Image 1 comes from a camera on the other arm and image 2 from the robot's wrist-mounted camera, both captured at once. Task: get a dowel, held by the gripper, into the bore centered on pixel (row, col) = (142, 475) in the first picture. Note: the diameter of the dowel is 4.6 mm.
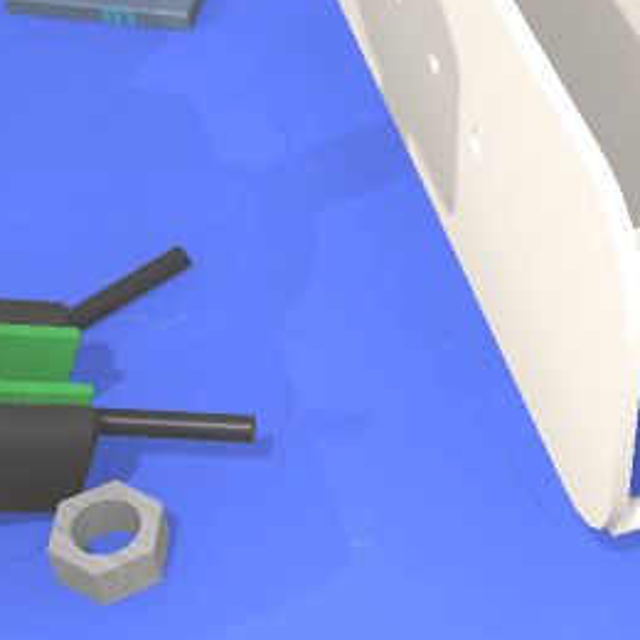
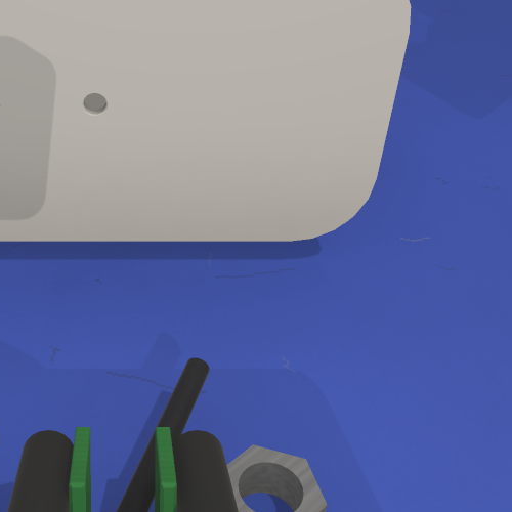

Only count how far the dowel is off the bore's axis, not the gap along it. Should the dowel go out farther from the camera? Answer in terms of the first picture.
No
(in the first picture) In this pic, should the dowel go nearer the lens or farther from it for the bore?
Nearer
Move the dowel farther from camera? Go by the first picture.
No
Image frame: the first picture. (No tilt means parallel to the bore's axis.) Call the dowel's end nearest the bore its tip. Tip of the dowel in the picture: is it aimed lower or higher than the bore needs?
lower
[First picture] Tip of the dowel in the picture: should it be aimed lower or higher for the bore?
higher
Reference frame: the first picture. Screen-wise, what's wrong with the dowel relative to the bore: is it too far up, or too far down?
It's too far down on the screen.
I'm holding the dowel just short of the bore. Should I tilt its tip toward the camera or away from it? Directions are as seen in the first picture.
Away from the camera.
